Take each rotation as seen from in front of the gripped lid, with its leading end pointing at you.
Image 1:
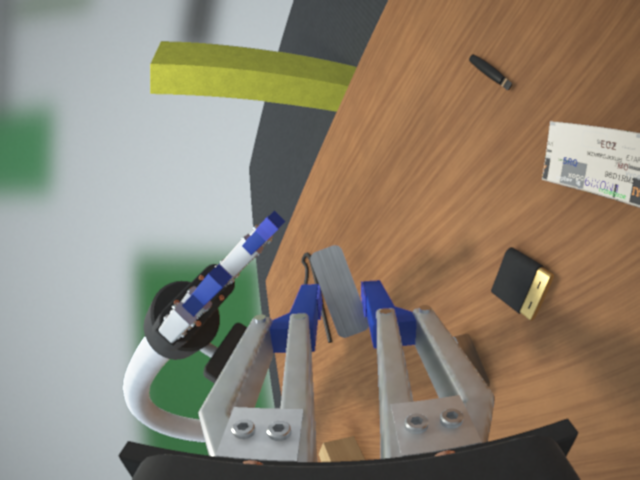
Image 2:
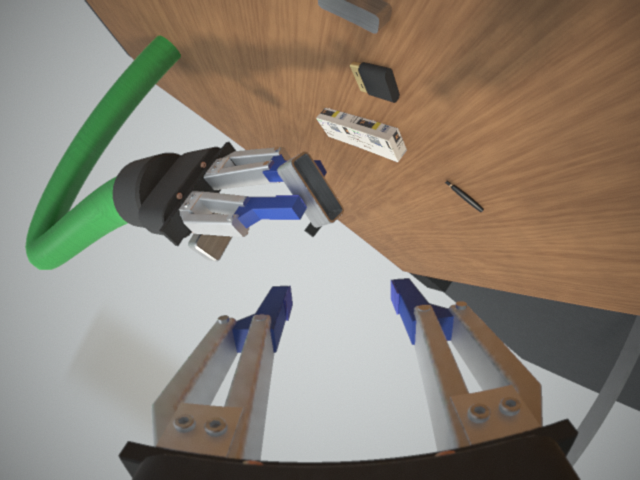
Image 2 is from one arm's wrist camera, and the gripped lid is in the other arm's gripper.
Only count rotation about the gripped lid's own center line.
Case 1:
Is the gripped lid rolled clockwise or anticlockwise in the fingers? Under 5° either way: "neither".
clockwise

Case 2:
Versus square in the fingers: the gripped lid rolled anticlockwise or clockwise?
clockwise

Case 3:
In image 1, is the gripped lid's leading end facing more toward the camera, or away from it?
away
